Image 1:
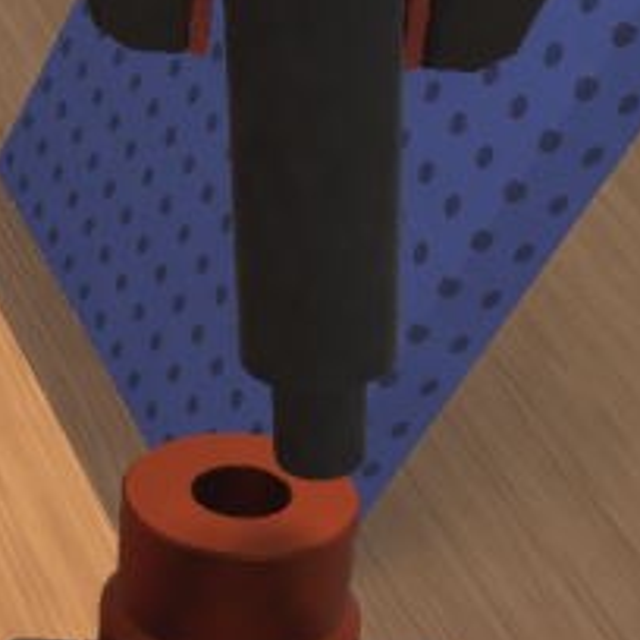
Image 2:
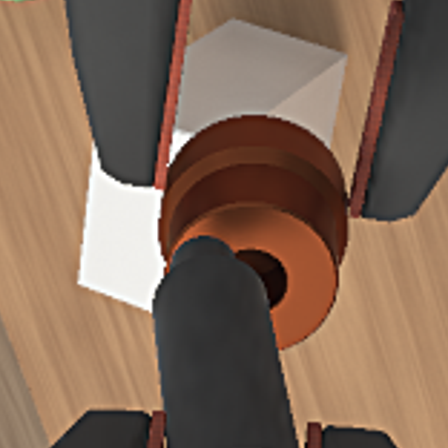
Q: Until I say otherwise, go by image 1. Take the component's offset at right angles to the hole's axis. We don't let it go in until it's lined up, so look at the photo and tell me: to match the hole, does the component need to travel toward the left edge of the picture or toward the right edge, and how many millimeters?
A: Toward the left edge, 7 mm
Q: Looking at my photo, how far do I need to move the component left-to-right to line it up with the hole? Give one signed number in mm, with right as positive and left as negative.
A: -7 mm
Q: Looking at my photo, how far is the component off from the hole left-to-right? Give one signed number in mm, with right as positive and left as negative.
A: +7 mm
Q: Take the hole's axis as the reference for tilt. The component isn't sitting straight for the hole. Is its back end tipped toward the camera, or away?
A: Toward
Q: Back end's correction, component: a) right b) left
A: a
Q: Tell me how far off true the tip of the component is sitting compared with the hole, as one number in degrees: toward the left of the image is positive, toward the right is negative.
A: -7°
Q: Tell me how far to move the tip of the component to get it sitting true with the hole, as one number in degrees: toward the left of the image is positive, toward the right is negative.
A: 7°
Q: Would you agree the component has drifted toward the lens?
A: Yes
